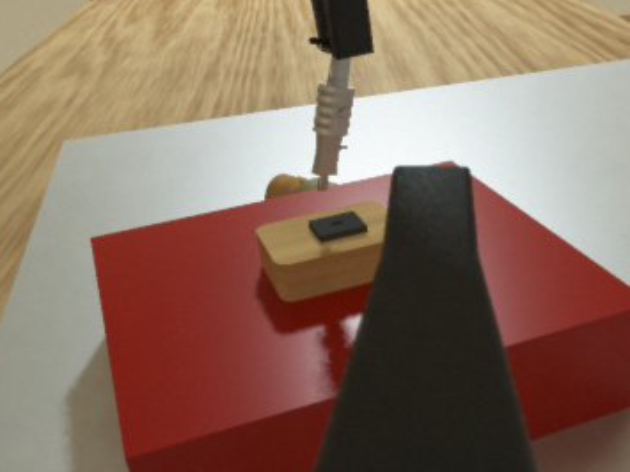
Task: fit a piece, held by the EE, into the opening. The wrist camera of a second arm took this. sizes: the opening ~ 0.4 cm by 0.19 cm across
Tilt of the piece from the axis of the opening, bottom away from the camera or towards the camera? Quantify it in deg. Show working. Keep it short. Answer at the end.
If it were straight, the piece would be seen about 68° from end-on
It's seen about 77° from end-on
Its top leans 77 - 68 = 9° away from the camera, so its bottom points towards the camera
Answer: towards, 9°

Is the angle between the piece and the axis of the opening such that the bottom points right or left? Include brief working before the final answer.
Bottom at (321, 190)
30 mm back along its center line: (336, 91)
If it were straight, that would be at (308, 93)
The difference has a component of 27.7 px right
At about 3.43 px/mm, that's 27.7 / 3.43 = 8.1 mm
Its top leans asin(8.1 / 30) = 16° that way, so its bottom points left
Answer: left

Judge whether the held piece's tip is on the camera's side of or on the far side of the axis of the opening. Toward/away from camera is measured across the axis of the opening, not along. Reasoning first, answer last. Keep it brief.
Bottom at (321, 190), opening at (337, 223)
Gap along the axis ≈ 9.6 mm
Pushed straight in, it lands at (325, 218)
Its miss has a component of 5.5 px away from the camera
Scale that way ≈ 1.3 px/mm
Offset = 5.5 / 1.3 = 4.2 mm
Answer: far side

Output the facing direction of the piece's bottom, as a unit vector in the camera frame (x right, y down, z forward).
[-0.18, 0.91, 0.37]

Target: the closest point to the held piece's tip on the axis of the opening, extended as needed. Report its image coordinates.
(333, 194)

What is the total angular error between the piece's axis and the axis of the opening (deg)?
18°
